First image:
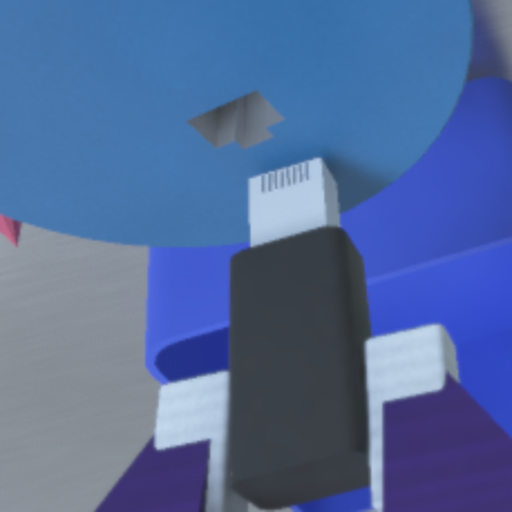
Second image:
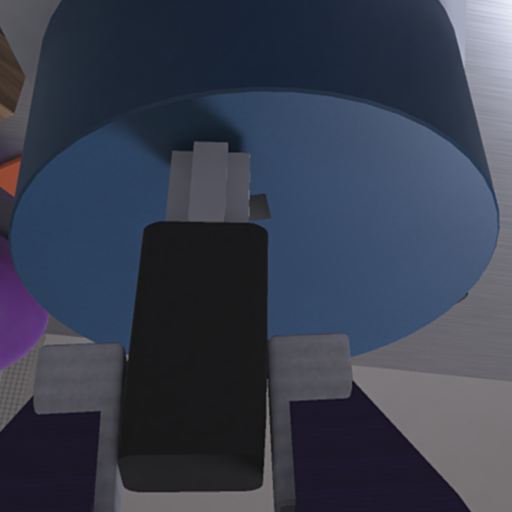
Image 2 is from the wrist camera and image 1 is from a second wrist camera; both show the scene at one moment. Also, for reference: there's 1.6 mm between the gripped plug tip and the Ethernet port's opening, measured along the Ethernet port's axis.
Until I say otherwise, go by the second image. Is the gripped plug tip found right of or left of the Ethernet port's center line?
left
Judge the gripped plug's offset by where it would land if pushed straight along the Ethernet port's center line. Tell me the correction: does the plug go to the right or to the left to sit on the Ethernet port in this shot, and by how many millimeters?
To the right, 3.3 millimeters
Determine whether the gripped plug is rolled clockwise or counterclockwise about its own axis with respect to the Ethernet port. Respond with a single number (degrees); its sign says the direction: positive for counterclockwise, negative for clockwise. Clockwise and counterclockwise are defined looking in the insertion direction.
-10
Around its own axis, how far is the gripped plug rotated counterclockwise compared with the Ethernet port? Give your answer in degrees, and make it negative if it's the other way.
-10
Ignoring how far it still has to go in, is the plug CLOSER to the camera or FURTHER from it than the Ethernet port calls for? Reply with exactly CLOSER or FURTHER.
CLOSER
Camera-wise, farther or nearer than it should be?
Nearer
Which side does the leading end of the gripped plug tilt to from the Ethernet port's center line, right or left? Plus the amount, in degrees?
right, 3°
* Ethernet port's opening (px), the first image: (235, 120)
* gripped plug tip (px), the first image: (293, 179)
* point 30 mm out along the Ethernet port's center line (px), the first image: (225, 294)
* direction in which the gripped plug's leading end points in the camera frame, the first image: [-0.16, -0.77, 0.62]
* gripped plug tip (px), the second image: (212, 165)
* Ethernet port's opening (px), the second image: (232, 210)
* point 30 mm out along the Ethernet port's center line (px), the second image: (235, 374)
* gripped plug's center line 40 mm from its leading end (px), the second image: (196, 407)
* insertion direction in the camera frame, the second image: [-0.09, -0.77, 0.63]
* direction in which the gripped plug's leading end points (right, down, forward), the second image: [-0.05, -0.77, 0.64]
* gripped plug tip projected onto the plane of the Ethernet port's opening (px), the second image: (212, 157)
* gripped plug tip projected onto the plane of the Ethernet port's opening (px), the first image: (293, 172)
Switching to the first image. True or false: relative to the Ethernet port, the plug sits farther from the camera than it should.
True
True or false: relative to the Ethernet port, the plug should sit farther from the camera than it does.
False
